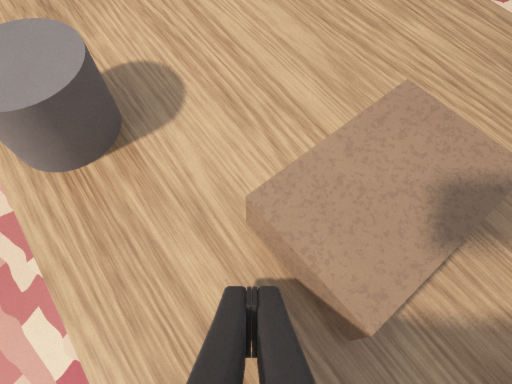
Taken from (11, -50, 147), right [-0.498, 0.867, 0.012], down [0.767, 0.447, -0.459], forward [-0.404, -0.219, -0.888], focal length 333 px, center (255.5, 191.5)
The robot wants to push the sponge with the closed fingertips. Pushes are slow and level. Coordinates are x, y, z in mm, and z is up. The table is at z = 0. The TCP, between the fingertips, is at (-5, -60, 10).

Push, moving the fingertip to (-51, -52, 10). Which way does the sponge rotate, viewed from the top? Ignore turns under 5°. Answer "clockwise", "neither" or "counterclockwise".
clockwise

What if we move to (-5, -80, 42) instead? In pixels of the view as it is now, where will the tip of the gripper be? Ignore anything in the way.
(197, 263)

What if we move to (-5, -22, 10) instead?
(341, 365)

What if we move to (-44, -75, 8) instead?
(266, 214)

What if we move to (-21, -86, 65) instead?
(201, 180)

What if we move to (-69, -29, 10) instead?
(382, 215)

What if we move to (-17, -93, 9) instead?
(199, 245)
